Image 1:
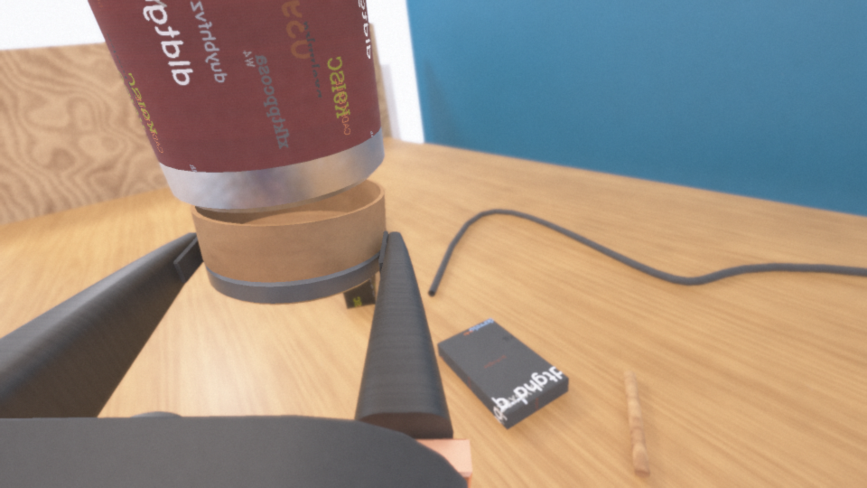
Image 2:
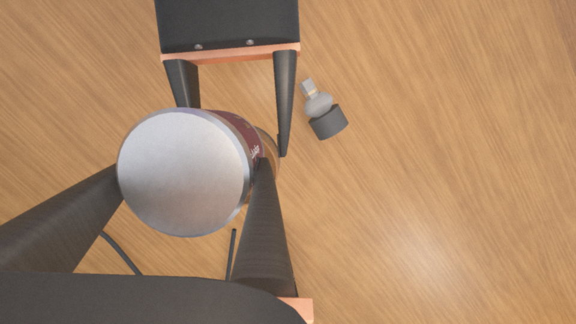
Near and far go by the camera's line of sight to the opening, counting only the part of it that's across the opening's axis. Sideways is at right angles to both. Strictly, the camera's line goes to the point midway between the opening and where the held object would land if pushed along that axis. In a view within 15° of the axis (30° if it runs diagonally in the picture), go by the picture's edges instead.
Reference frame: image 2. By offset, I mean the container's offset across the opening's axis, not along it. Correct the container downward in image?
Yes
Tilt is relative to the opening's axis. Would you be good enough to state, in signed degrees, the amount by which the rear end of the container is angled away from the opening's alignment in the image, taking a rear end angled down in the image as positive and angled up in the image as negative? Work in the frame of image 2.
-9°
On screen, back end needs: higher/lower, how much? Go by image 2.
Lower, 9°
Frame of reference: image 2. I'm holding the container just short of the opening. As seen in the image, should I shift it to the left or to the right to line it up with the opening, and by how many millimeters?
To the right, 5.5 mm
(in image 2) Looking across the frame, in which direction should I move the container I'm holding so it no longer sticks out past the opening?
To the right.
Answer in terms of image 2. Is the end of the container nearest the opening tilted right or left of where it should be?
left
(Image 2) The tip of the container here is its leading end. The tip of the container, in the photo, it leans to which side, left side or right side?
left
